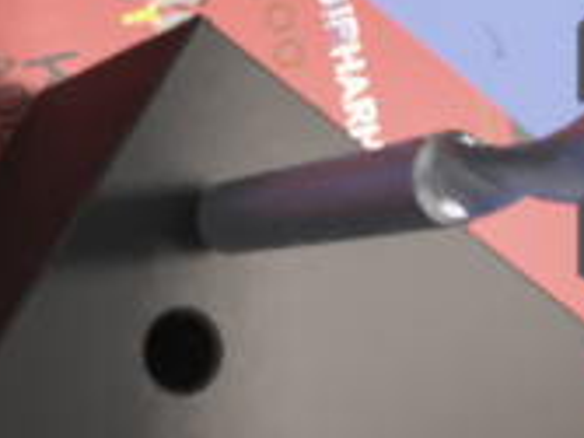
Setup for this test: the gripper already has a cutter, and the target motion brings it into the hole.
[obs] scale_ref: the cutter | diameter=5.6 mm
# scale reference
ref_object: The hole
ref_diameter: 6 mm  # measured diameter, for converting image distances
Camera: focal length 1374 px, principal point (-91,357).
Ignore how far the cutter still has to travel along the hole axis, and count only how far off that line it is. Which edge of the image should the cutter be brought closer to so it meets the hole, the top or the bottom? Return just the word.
bottom
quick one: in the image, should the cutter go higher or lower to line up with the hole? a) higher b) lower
b
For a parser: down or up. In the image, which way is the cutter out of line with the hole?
up
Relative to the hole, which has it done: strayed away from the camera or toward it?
away
